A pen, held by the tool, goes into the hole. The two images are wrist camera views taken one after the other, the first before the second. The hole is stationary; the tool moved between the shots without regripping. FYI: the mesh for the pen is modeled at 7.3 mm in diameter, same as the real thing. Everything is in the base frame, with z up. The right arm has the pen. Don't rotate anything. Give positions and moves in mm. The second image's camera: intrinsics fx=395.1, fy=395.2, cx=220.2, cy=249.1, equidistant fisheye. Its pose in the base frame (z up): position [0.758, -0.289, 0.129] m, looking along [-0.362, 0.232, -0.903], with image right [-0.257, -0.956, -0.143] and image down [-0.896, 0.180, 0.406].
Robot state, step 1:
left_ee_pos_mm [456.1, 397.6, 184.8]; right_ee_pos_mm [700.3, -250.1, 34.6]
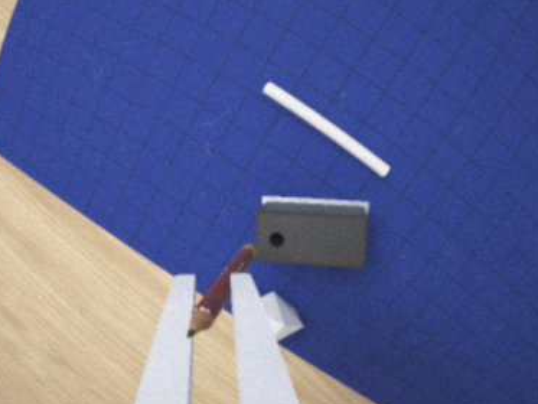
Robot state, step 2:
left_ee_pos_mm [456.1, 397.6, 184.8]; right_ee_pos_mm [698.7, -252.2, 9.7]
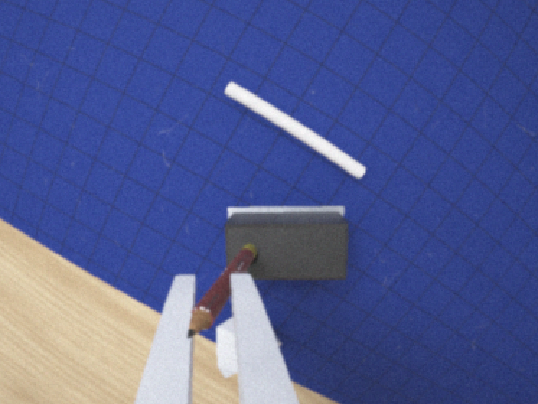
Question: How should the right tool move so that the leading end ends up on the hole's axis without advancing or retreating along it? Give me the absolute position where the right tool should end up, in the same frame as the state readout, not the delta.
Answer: [695.9, -251.4, 10.1]
